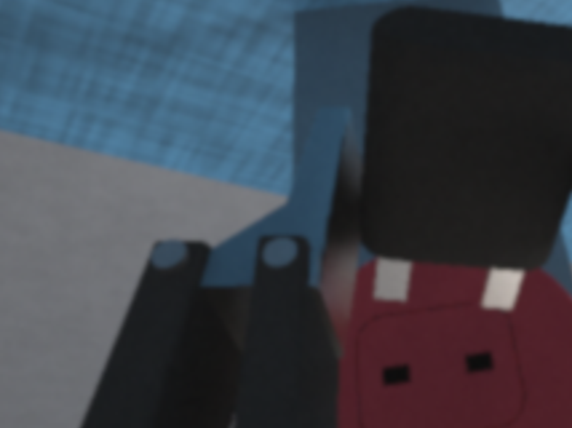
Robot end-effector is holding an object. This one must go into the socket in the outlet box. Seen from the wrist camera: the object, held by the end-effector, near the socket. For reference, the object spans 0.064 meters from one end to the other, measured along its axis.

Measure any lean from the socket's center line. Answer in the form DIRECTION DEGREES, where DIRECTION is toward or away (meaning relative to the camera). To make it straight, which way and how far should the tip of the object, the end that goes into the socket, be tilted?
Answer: away 11
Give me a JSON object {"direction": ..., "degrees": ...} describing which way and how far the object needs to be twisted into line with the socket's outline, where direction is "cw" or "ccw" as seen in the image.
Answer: {"direction": "ccw", "degrees": 9}
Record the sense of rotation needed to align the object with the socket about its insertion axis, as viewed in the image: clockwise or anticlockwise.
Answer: anticlockwise
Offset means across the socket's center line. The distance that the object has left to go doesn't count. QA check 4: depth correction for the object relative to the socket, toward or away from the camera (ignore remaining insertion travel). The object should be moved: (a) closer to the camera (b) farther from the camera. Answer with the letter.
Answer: b
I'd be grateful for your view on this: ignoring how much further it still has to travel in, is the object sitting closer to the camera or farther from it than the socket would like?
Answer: closer
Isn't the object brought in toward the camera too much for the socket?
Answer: Yes
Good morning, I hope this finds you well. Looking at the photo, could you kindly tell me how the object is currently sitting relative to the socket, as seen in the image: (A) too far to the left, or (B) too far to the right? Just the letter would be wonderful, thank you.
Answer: B
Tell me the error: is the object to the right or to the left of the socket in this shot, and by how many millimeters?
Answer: To the right, 3.1 millimeters
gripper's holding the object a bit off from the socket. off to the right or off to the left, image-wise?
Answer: to the right
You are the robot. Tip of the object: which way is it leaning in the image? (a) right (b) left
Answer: b
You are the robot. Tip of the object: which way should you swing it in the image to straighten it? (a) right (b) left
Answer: a
